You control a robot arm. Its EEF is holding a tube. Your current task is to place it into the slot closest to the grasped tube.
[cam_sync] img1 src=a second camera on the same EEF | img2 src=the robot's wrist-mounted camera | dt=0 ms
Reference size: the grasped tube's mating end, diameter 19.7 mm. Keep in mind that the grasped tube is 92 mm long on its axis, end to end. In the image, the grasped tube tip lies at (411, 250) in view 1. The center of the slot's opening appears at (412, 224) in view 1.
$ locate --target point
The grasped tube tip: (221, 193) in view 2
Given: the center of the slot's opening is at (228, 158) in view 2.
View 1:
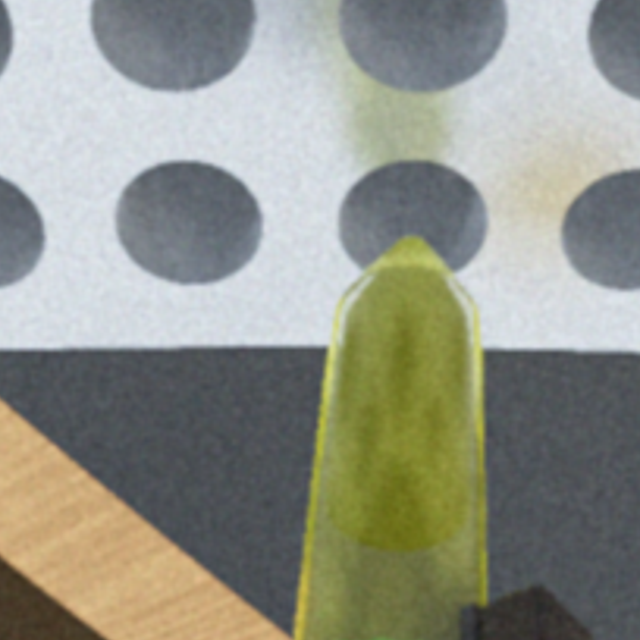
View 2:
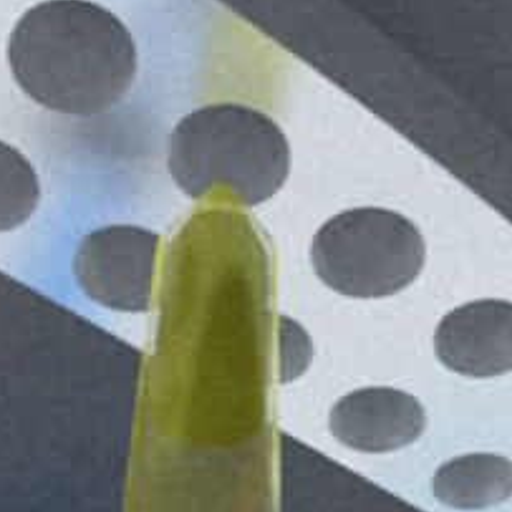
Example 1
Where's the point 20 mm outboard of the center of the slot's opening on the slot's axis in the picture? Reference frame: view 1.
(416, 303)

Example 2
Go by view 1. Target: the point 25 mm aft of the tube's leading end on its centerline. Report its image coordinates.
(405, 359)

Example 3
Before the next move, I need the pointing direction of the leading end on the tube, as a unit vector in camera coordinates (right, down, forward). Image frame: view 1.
[0.00, -0.73, 0.68]

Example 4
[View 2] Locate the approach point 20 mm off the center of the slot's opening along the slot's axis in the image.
(219, 221)

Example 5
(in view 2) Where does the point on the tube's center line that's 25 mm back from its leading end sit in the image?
(215, 287)

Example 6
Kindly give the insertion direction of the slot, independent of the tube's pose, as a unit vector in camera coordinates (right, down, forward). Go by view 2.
[0.06, -0.75, 0.66]

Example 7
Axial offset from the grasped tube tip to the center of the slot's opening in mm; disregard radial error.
9.2 mm

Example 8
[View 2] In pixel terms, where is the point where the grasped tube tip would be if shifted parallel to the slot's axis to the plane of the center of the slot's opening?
(225, 165)

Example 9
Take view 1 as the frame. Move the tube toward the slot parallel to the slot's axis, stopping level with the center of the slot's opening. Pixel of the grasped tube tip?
(409, 216)

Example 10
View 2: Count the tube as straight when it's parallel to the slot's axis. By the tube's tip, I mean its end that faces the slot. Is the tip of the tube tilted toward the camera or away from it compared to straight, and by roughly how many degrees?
Toward the camera, 2°

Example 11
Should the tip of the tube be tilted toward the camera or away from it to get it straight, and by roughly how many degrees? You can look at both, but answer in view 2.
Away from the camera, 2°

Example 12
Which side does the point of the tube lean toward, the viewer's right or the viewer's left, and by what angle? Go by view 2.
The viewer's left, 3°

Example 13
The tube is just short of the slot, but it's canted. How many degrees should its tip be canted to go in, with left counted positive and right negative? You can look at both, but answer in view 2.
-3°

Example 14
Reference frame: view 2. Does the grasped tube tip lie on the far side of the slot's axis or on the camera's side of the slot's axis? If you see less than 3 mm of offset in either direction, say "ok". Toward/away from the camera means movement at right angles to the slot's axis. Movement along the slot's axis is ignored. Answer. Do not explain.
ok
